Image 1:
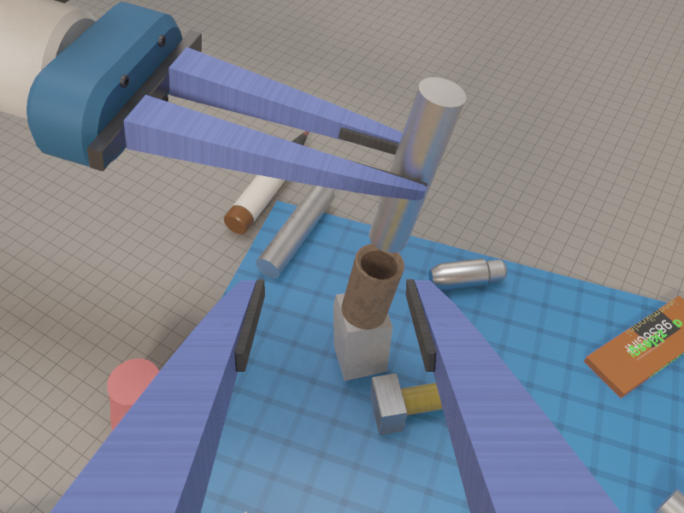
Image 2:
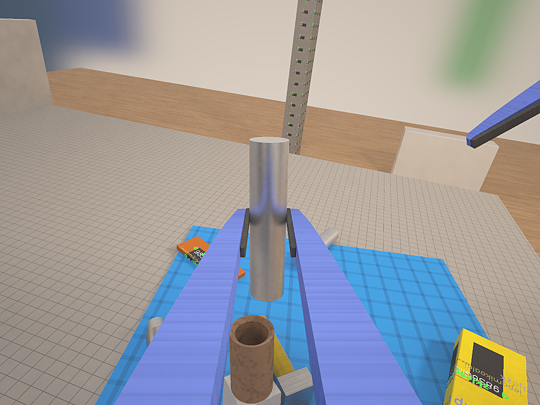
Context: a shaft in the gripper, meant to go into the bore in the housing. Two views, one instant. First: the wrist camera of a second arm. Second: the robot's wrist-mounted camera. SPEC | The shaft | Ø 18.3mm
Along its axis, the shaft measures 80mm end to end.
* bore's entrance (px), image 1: [379, 262]
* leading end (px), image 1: [388, 237]
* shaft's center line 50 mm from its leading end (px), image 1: [418, 155]
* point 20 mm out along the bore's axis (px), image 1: [388, 235]
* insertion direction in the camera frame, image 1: [-0.16, 0.64, 0.75]
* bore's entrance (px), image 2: [251, 330]
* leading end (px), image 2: [266, 291]
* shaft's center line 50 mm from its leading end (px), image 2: [268, 202]
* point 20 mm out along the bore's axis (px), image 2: [251, 300]
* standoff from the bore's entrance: 26.2 mm
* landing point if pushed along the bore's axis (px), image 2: [266, 330]
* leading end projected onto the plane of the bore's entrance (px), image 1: [376, 273]

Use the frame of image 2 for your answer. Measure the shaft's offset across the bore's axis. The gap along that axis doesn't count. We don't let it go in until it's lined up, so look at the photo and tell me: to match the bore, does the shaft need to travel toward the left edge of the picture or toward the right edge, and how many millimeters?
Toward the left edge, 8.1 mm

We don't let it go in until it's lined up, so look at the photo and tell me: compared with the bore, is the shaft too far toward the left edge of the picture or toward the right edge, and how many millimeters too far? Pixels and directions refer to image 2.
Toward the right edge, 8.1 mm

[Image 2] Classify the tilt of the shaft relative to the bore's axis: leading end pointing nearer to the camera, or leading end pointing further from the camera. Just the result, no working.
nearer

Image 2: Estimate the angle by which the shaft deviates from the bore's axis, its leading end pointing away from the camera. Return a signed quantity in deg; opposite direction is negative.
-2
